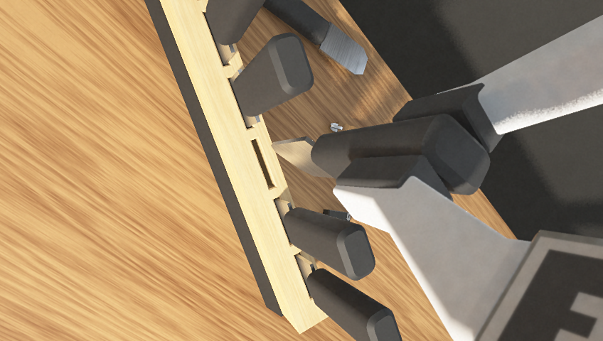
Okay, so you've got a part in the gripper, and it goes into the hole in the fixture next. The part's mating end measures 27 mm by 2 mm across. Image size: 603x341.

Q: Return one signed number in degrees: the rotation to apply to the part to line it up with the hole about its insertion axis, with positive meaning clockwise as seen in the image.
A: 36
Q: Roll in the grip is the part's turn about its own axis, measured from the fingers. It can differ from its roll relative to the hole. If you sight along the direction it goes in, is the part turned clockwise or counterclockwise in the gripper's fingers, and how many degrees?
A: Counterclockwise, 15 degrees
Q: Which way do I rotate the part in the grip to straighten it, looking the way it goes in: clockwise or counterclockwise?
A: clockwise
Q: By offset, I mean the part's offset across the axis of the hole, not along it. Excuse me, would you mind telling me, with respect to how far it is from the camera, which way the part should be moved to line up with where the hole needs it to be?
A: Nearer the camera
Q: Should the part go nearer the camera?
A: Yes
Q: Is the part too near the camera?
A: No
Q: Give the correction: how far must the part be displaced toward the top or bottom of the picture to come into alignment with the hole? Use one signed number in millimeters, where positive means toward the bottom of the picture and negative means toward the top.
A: +1.5 mm
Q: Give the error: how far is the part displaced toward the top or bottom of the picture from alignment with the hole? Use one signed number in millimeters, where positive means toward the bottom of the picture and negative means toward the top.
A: -1.5 mm
